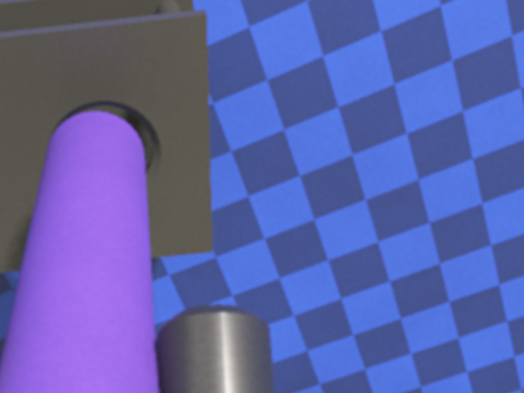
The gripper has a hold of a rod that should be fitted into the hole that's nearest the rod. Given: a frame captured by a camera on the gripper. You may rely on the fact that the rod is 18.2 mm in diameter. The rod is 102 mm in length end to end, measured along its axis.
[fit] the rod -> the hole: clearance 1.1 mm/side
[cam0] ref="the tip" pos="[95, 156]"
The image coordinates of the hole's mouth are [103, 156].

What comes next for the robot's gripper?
Tilt the rod's back end 2 degrees right and 4 degrees to the far side, pivoting on its tip. Shift the rod 1.6 mm right and 7.1 mm to the far side. Then guide it straight in.
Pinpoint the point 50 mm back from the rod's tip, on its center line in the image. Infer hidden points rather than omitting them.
[85, 282]
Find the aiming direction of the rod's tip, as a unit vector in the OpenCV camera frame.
[0.05, -0.52, 0.85]
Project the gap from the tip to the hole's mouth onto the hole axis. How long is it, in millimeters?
15.9 mm
